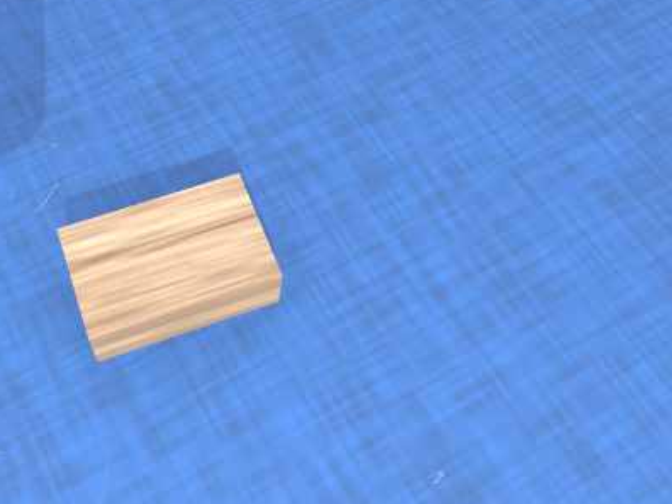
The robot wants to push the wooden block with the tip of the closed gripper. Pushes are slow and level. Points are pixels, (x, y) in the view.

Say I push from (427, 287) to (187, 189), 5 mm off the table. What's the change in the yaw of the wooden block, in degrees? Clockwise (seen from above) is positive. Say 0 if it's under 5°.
-29
